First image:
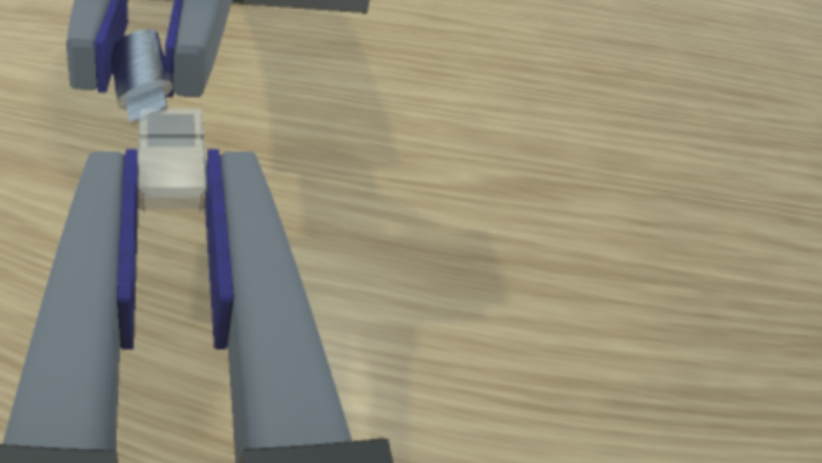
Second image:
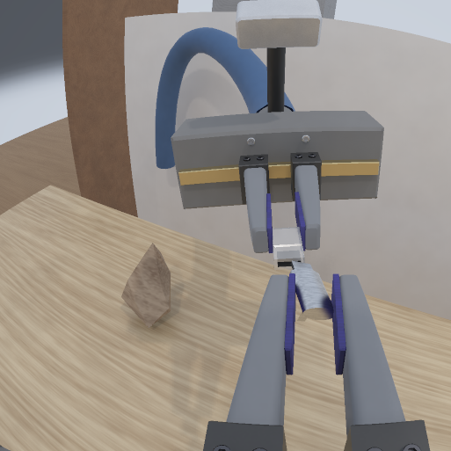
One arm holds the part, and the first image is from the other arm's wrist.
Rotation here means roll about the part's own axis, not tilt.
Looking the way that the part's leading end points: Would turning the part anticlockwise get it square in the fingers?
Yes
